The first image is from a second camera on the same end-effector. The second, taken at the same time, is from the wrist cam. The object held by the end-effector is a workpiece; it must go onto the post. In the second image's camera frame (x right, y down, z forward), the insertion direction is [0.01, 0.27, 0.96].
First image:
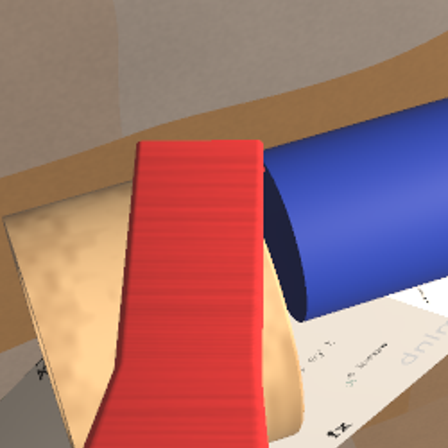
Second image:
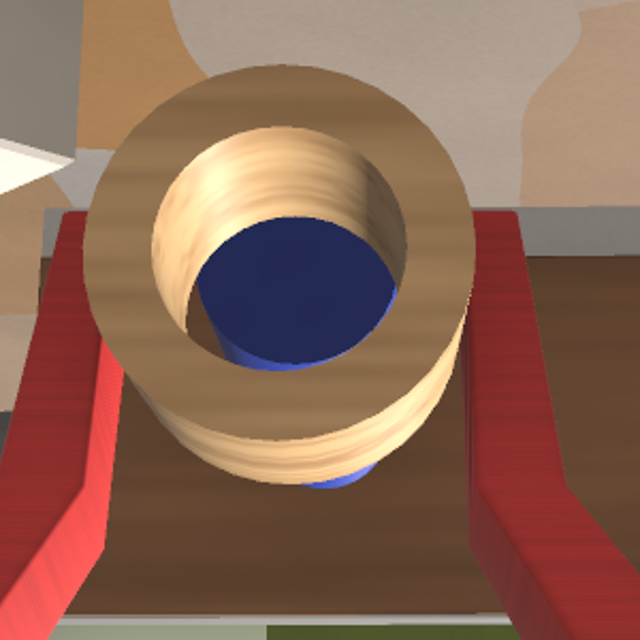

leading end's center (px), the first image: [253, 295]
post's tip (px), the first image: [275, 238]
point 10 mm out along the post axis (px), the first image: [172, 269]
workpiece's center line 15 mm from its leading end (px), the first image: [92, 345]
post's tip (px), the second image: [296, 266]
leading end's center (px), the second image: [293, 318]
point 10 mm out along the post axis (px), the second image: [290, 228]
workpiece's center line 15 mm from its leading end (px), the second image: [282, 264]
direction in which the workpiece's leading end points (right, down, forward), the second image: [0.00, 0.27, 0.96]
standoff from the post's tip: 4.1 mm
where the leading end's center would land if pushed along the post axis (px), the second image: [296, 331]
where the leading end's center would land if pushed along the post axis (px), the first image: [296, 282]
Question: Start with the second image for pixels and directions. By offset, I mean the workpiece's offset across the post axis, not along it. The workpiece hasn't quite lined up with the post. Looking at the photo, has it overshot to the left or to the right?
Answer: It has overshot to the left.
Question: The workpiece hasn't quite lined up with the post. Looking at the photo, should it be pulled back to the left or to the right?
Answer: It should be pulled back to the right.
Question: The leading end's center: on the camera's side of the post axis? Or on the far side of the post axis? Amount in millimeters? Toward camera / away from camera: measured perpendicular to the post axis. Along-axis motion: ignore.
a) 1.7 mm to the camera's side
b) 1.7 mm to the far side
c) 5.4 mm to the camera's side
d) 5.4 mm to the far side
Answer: c
